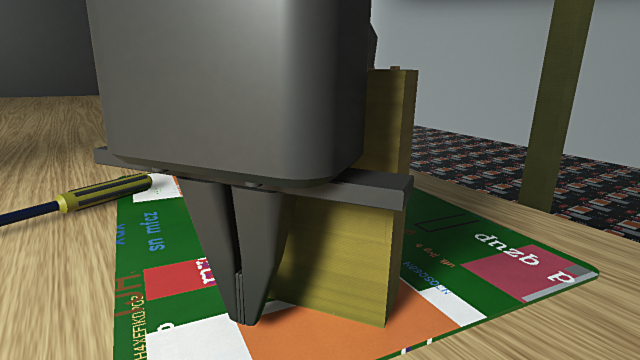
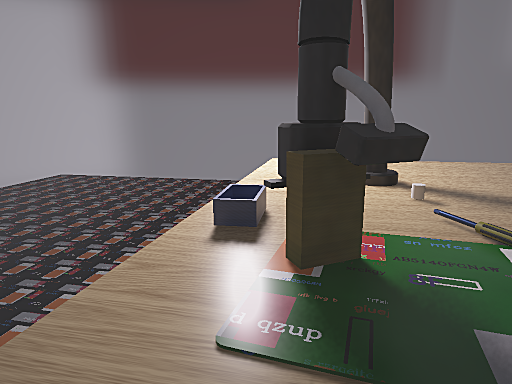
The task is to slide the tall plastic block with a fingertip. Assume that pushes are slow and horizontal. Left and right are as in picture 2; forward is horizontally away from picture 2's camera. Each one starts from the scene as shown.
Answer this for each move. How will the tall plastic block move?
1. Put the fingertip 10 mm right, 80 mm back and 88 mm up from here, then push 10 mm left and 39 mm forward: It starts to tip over.
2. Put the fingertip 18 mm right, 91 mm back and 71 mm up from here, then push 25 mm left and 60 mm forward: It starts to tip over.
